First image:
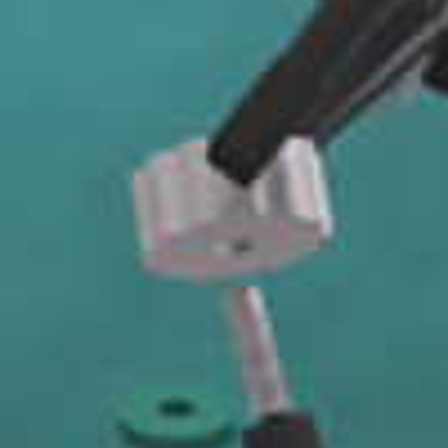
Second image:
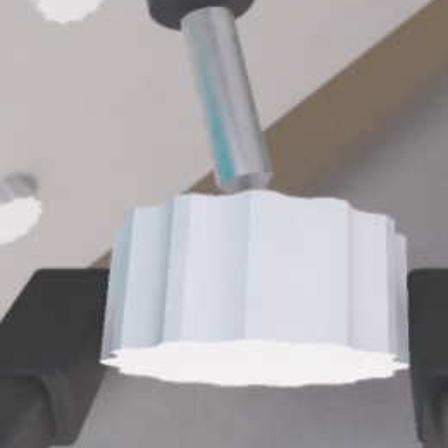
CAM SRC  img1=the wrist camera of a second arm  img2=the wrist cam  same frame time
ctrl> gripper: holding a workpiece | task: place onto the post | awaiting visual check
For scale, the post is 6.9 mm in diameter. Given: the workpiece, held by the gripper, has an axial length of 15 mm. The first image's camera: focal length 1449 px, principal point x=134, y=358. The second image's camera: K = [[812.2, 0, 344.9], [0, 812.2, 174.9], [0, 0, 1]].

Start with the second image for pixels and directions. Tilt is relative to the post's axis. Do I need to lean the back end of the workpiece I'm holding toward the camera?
No.
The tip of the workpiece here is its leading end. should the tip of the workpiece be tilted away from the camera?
no
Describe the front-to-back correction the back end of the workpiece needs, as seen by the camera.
Leaning away from the camera
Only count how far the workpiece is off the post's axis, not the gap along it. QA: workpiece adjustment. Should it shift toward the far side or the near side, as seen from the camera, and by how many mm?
Far side, 1.6 mm
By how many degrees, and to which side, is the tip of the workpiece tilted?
15° to the right
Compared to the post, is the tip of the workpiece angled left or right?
Right.
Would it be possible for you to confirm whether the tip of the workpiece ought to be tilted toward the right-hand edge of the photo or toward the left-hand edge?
It ought to be tilted toward the left-hand edge.
